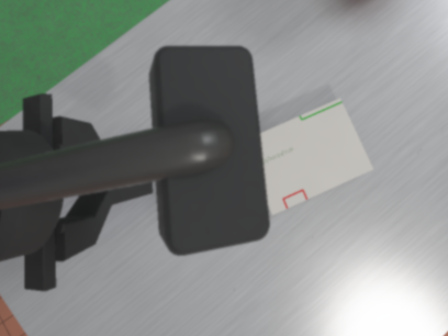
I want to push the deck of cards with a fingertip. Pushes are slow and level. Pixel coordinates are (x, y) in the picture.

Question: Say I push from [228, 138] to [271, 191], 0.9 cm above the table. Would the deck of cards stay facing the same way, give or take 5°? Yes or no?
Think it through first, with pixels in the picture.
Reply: In the picture, it goes mostly down.
The center of mass is at [306, 155].
The push's line passes left of the center of mass.
Pushing down, left of the center of mass, turns it counterclockwise.
Answer: No
